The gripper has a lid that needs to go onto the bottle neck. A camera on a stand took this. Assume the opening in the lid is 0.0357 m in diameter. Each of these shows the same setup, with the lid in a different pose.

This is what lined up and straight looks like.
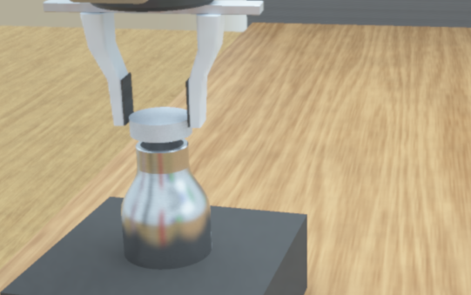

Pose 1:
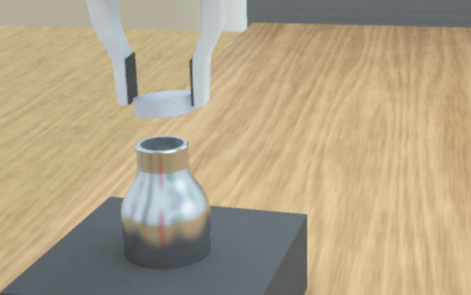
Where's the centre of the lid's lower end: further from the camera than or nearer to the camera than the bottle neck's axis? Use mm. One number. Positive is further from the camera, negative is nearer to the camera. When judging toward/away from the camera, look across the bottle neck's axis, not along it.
5
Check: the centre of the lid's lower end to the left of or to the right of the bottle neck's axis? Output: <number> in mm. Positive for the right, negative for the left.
4
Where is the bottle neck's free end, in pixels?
[162, 143]

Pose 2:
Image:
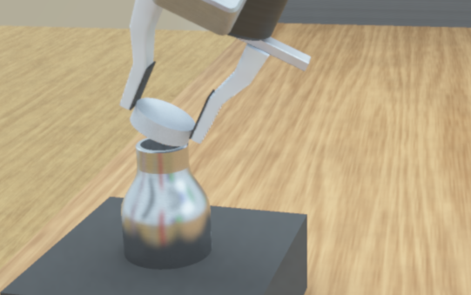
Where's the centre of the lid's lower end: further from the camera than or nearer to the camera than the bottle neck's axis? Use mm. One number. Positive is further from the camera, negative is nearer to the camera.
-3
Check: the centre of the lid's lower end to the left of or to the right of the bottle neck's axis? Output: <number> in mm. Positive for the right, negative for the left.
-1
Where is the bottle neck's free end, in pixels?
[162, 143]
